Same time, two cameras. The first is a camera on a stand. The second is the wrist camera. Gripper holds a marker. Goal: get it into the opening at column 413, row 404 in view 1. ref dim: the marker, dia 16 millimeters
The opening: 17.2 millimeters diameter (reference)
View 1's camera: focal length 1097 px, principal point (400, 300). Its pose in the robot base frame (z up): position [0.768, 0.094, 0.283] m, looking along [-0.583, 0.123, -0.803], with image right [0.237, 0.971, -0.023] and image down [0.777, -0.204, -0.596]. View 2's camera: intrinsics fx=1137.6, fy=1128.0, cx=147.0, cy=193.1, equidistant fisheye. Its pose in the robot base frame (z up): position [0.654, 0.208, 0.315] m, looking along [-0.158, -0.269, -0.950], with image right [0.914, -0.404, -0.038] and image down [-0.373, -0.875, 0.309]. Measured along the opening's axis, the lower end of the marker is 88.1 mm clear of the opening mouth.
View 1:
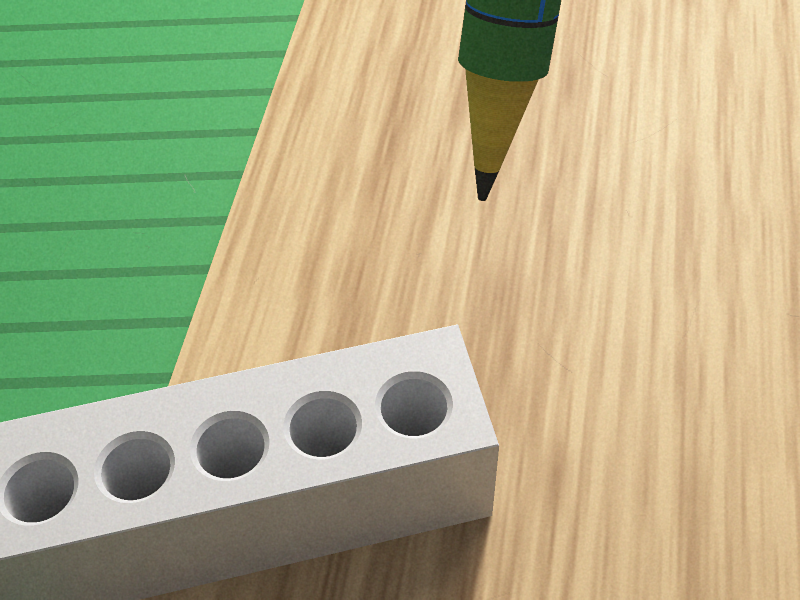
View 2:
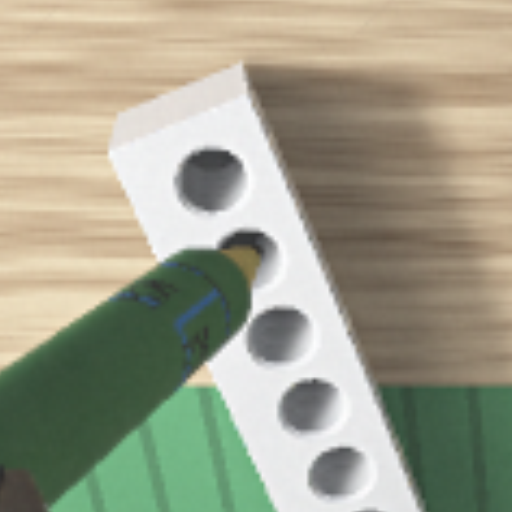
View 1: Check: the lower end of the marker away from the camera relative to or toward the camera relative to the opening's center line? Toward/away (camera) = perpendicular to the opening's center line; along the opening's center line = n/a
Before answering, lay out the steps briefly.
View 1: leading end at (482, 199), opening at (413, 404)
View 2: leading end at (259, 249), opening at (213, 182)
Let g be the gap along the axis, d the offset away from view 1's camera, and s the offset to the right in view 1
s ≈ 14.2 mm
In view 1 it looks 37.9 mm out along the axis: 0.52 g + 0.85 d - 0.04 s = 37.9
In view 2 it looks 7.3 mm across the axis (right is positive): -1.0 d - 0.07 s = 7.3
Solving: g = 87.5 mm, d = -8.3 mm
So: toward

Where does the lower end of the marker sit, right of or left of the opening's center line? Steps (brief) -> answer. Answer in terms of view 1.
Leading end at (482, 199), opening at (413, 404)
Gap along the axis ≈ 88.1 mm
Pushed straight in, it lands at (469, 433)
Its miss has a component of 55.7 px right
Scale that way ≈ 3.94 px/mm
Offset = 55.7 / 3.94 = 14.1 mm
So: right

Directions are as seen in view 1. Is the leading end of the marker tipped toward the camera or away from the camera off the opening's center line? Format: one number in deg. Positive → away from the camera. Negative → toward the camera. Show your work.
If it were straight, the marker would be seen about 42° from end-on
It's seen about 64° from end-on
Its tail end leans 64 - 42 = 22° away from the camera, so its leading end points toward the camera
So: -22

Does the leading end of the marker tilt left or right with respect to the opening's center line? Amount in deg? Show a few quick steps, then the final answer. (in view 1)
Leading end at (482, 199)
30 mm back along its center line: (506, 44)
If it were straight, that would be at (488, 77)
The difference has a component of 19.8 px right
At about 5.93 px/mm, that's 19.8 / 5.93 = 3.3 mm
Its tail end leans asin(3.3 / 30) = 6° that way, so its leading end points left
So: left, 6°
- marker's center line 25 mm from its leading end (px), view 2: (206, 293)
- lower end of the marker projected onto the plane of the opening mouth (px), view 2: (239, 124)
